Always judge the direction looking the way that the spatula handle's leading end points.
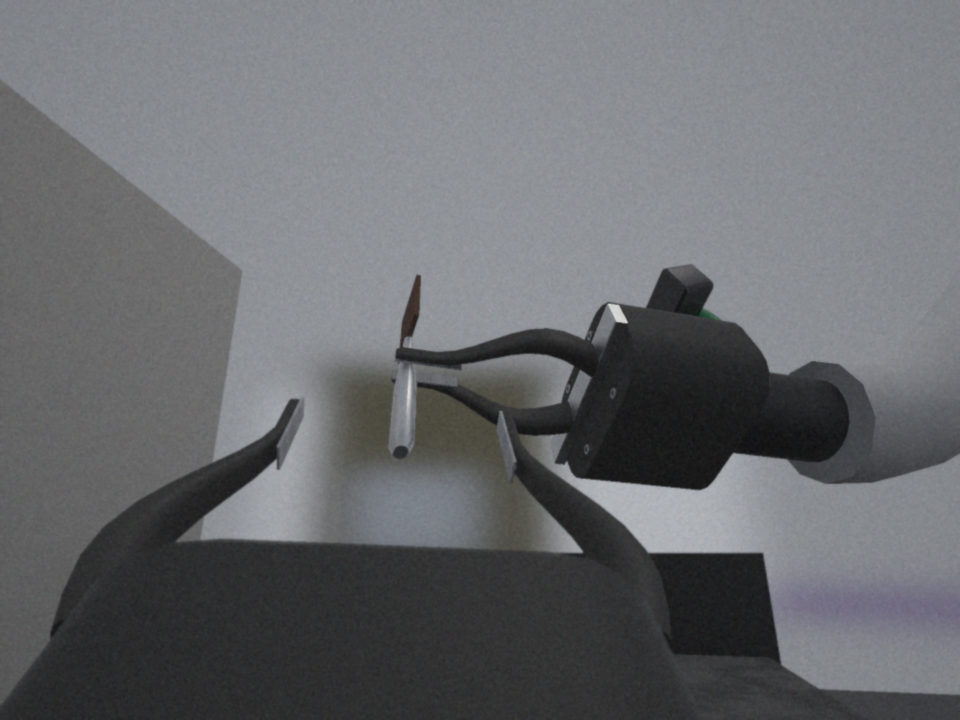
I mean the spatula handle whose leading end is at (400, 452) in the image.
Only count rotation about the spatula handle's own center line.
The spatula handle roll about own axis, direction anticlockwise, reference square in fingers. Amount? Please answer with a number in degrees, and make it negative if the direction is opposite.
+7.0
